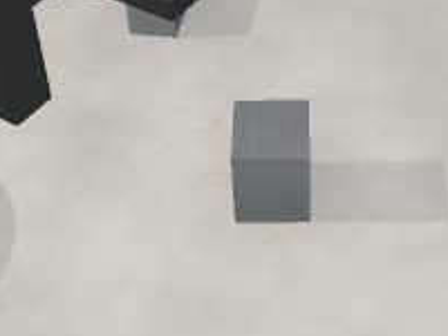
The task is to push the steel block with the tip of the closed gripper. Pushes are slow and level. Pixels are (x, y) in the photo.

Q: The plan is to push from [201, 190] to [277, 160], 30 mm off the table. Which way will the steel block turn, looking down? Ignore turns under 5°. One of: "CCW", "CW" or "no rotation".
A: CCW

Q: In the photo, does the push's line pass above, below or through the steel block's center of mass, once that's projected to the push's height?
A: Below it

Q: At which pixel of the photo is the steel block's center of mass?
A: [271, 161]

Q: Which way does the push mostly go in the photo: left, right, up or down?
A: right
